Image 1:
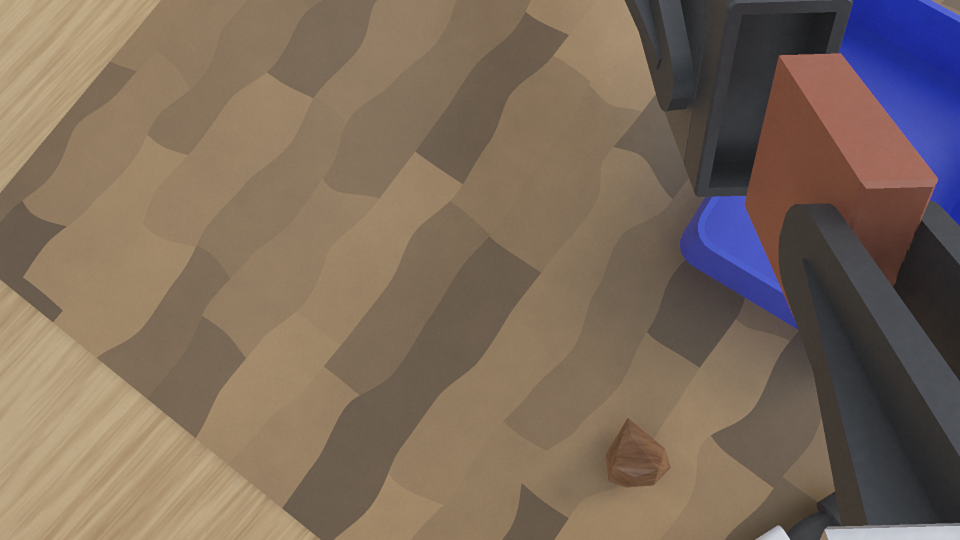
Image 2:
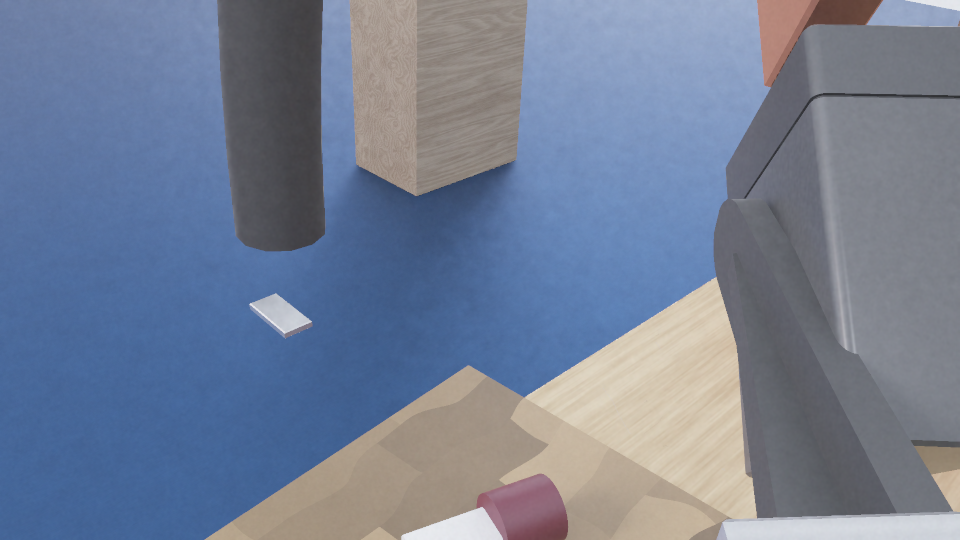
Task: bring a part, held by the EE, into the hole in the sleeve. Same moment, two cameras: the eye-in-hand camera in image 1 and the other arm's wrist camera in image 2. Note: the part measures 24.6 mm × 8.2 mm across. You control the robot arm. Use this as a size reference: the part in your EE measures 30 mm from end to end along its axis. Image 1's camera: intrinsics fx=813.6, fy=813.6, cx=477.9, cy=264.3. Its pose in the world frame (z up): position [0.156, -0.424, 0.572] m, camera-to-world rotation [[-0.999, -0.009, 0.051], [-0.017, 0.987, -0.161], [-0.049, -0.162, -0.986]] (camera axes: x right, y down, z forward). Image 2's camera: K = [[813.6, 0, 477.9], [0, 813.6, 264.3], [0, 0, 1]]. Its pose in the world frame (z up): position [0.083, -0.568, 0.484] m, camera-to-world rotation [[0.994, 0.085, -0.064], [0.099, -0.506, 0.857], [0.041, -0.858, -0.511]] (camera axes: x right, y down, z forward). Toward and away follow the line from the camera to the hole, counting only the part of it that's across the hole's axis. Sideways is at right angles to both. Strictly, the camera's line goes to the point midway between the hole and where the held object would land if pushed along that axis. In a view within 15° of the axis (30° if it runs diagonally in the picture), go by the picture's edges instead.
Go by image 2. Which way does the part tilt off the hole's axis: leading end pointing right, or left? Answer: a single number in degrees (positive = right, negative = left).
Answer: 0
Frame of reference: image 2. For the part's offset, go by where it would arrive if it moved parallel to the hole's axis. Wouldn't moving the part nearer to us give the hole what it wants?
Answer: No
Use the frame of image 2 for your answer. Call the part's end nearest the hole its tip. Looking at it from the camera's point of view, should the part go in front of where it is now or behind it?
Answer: behind
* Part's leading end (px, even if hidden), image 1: [787, 132]
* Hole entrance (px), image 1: [767, 106]
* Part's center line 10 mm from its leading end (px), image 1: [810, 172]
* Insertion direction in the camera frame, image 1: [-0.02, -0.65, 0.76]
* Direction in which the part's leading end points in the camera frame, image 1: [-0.02, -0.65, 0.76]
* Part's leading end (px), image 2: [827, 36]
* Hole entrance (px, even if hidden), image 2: [831, 108]
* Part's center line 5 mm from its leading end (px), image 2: [823, 3]
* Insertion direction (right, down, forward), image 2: [-0.04, 0.94, -0.33]
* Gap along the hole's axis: 9 mm
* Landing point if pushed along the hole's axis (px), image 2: [835, 103]
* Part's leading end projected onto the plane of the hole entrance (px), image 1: [769, 99]
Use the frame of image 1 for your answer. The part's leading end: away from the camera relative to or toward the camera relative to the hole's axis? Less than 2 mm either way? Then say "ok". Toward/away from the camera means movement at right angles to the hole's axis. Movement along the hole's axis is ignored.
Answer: ok
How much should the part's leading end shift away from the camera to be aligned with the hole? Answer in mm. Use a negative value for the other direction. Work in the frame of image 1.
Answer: 1
